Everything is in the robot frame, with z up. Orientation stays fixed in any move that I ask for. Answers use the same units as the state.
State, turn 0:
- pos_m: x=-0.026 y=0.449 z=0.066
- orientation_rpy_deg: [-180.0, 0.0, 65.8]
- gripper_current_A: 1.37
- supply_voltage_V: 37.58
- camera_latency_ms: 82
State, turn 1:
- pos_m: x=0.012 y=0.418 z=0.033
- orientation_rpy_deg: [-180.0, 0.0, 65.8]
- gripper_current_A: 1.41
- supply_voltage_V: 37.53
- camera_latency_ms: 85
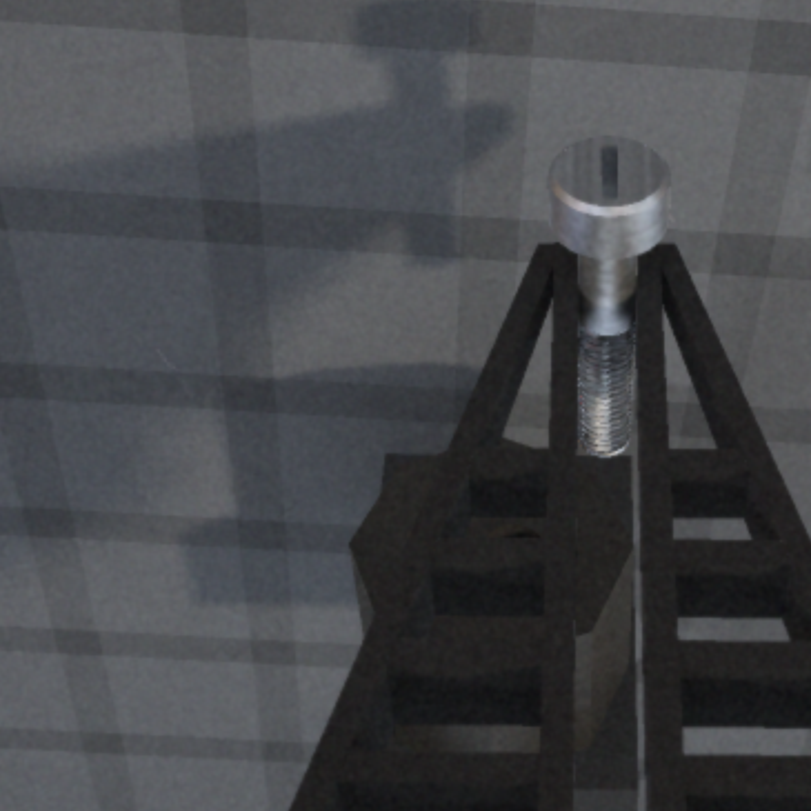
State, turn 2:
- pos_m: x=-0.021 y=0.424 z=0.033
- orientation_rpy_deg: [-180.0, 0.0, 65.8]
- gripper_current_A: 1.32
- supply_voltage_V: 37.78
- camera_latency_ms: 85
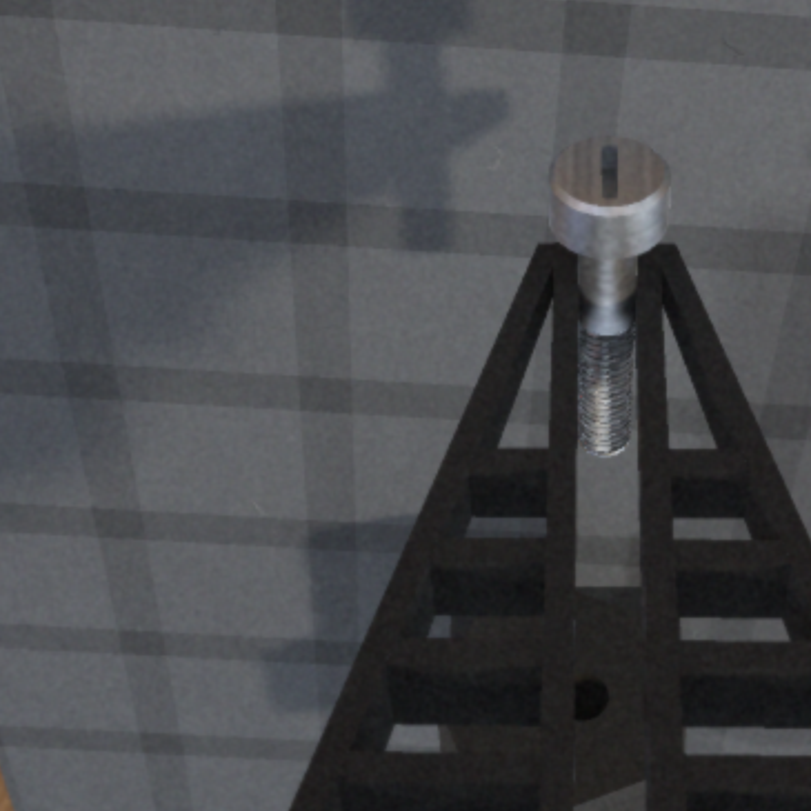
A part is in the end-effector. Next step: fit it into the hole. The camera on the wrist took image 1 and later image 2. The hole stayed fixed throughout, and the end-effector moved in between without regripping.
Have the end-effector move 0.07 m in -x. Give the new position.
x=-0.091 y=0.424 z=0.033
